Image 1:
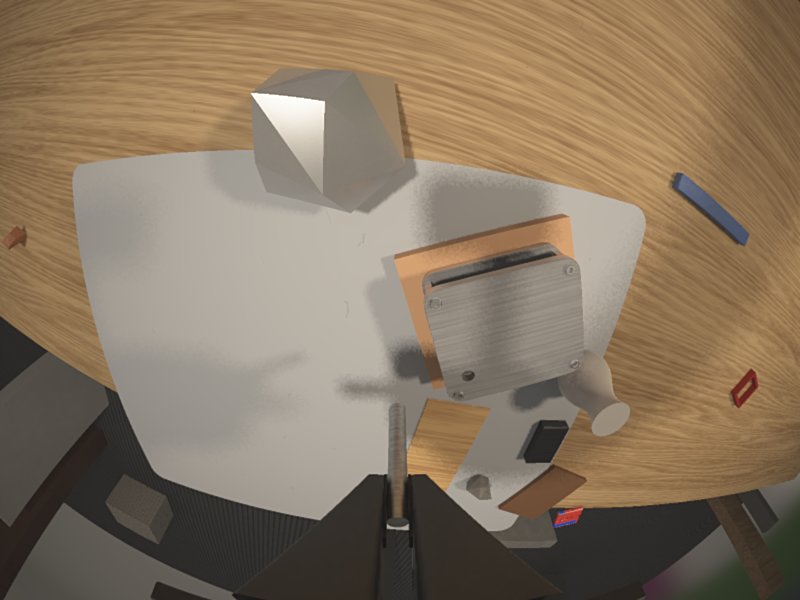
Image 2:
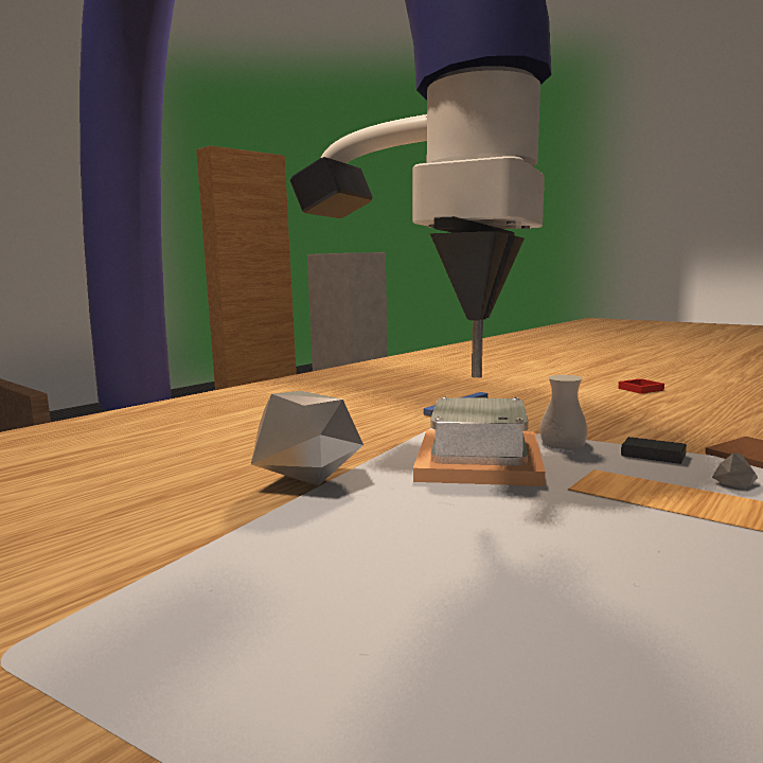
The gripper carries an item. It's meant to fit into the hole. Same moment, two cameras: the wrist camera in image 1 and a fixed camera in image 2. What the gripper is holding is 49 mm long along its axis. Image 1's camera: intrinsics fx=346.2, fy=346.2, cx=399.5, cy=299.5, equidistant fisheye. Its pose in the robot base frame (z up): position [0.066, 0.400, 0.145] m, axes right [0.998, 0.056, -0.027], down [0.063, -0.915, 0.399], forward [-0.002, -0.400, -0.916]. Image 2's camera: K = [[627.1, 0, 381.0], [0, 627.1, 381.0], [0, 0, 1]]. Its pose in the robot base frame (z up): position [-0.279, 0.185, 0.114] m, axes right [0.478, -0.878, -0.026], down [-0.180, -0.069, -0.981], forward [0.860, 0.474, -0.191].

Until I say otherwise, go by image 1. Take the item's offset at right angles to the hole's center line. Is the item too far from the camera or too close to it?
Too close to the camera, by 12.1 mm.
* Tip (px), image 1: (397, 408)
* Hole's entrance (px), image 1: (468, 375)
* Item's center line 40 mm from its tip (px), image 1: (397, 495)
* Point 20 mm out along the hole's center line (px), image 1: (474, 403)
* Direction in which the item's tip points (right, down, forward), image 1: [-0.01, -0.41, 0.91]
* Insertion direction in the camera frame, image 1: [0.03, -0.40, 0.92]
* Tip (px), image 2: (476, 377)
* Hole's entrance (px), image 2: (503, 418)
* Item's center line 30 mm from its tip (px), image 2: (477, 326)
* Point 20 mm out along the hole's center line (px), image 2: (503, 387)
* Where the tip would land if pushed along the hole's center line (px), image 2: (476, 430)
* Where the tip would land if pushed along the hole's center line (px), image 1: (399, 362)

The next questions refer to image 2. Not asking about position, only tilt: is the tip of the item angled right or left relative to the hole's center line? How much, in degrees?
Left, 1°
